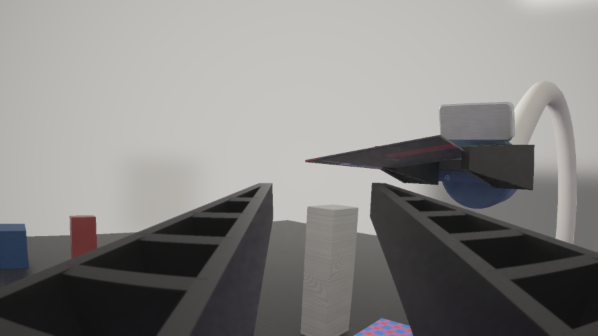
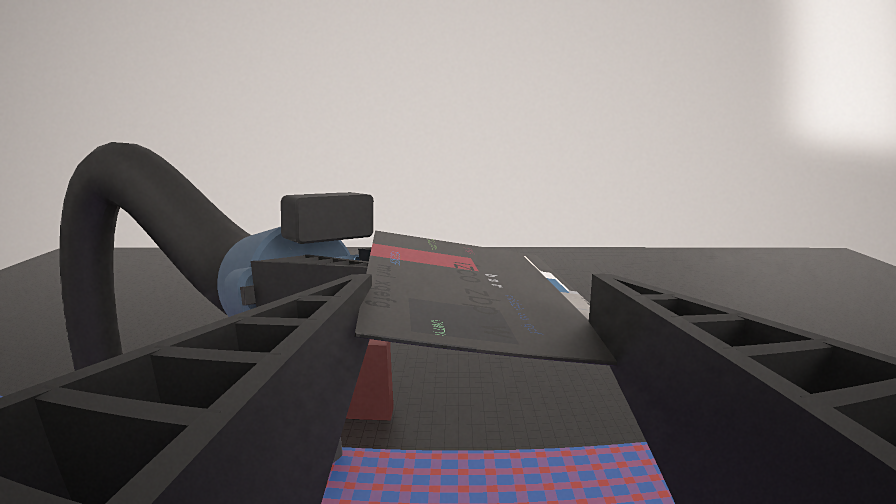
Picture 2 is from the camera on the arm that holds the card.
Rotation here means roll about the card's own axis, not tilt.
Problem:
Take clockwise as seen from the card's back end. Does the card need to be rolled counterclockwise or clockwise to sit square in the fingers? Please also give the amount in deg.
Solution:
10° counterclockwise

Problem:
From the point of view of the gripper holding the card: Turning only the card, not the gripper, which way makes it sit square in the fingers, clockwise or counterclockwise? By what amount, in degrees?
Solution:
10° counterclockwise

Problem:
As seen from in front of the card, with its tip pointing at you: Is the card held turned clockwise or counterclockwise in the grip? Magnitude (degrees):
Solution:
10° counterclockwise

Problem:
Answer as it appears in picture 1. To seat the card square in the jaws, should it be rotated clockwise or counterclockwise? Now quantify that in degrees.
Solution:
10° clockwise
